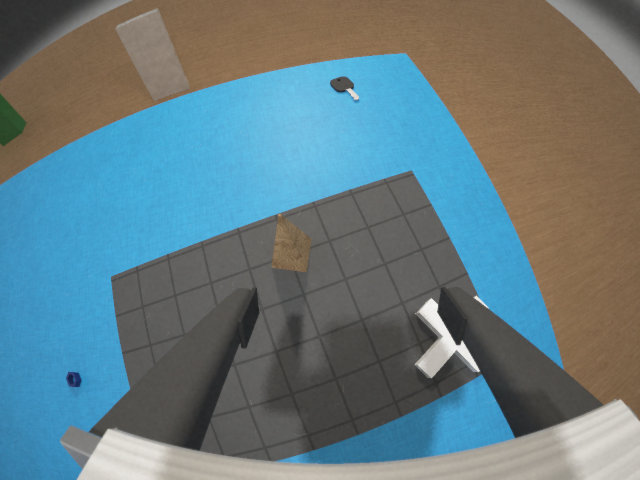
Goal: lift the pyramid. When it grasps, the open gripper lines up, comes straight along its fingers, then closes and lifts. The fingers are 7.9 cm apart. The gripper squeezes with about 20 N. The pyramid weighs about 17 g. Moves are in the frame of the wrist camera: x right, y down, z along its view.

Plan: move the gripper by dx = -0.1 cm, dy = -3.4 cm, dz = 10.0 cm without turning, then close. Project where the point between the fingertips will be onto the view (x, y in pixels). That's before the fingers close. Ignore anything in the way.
[335, 229]

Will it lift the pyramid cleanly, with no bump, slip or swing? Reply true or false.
false

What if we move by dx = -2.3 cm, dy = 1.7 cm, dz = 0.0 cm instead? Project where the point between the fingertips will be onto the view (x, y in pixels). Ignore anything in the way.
[297, 339]

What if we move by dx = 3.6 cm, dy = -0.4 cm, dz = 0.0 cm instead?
[430, 290]
